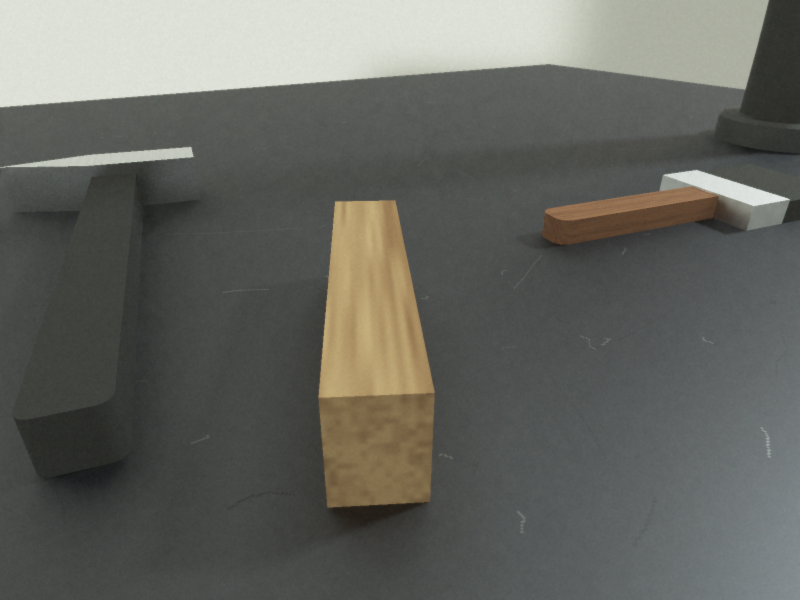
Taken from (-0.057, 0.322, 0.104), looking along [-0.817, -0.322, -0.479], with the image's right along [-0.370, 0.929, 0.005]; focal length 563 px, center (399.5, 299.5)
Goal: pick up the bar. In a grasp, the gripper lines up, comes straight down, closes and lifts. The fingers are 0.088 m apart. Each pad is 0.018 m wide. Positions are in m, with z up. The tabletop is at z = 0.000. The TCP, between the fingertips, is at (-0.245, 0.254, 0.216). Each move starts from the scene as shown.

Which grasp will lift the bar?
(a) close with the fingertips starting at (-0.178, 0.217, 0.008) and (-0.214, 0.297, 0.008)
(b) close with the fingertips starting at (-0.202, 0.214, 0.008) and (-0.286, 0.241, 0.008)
(a)

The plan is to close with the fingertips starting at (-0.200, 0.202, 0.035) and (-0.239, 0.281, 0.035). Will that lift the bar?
No

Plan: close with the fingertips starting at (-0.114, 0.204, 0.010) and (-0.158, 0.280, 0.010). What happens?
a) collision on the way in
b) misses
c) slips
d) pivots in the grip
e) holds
a

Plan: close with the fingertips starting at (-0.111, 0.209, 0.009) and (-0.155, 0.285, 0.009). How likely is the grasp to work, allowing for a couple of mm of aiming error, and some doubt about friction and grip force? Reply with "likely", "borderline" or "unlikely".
unlikely

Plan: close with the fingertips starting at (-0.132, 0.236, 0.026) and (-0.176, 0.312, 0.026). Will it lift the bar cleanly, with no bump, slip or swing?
Yes.

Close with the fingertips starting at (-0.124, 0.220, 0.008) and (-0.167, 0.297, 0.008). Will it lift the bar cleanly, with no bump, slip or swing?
No
